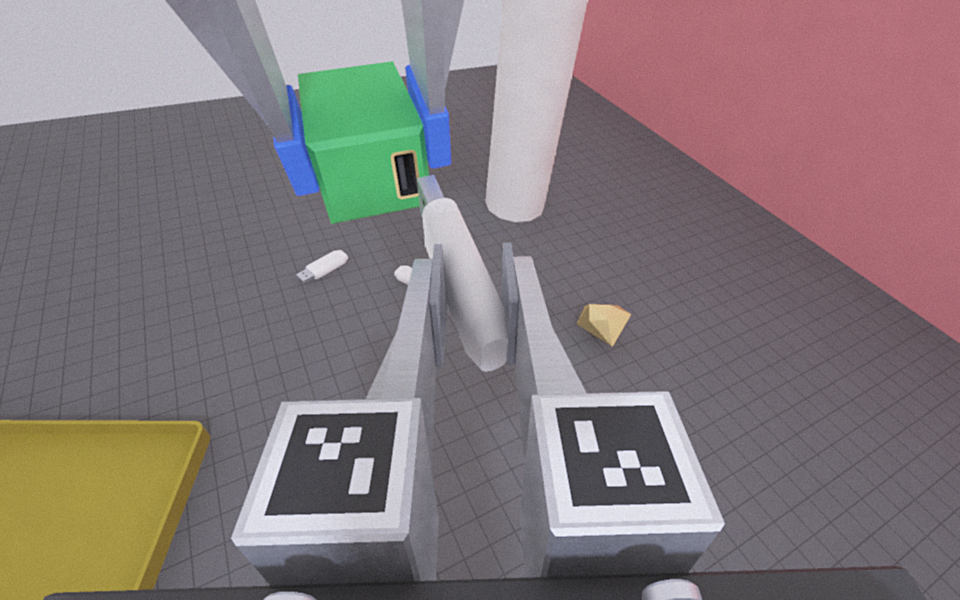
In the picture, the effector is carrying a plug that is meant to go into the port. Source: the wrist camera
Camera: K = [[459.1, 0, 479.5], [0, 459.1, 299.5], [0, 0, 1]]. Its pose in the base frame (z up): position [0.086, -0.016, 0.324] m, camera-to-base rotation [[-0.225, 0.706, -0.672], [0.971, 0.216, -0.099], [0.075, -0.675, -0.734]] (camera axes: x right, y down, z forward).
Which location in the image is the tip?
(426, 194)
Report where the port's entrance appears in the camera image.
(406, 175)
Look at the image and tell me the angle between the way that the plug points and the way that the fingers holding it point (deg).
23°
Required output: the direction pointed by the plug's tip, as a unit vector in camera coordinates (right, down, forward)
[-0.33, -0.77, 0.55]
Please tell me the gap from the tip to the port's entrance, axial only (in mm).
6.5 mm
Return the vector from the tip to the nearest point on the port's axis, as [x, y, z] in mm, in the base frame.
[2.0, -3.4, 2.2]
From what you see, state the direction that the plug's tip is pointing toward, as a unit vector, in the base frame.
[-0.84, -0.54, 0.09]
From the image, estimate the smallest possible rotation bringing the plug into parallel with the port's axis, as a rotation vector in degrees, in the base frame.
[3, -5, -3]
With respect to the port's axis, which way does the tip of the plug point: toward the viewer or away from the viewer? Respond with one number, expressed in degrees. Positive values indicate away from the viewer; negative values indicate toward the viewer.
-6
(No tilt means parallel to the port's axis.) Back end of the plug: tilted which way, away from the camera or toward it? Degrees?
Away from the camera, 6°
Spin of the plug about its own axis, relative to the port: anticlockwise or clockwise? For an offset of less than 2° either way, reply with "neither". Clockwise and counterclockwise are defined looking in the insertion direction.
neither
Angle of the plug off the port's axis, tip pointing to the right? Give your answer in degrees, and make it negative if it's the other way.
-1
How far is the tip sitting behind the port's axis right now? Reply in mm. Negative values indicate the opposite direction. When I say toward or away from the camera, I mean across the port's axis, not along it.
+3.2
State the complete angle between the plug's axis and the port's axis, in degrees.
6°
